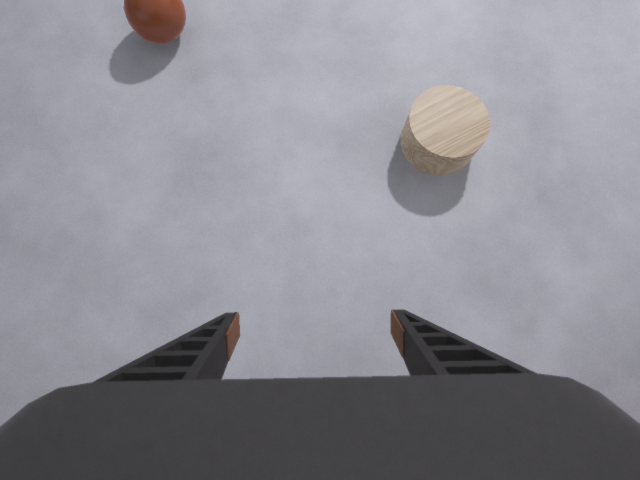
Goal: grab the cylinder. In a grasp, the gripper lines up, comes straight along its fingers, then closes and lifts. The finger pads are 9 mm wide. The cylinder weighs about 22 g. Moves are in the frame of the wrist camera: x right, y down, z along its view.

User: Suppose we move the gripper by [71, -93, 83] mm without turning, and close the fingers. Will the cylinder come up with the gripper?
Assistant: Yes.

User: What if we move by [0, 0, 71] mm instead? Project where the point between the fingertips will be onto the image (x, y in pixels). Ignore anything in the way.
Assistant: [316, 295]

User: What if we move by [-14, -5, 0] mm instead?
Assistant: [277, 308]
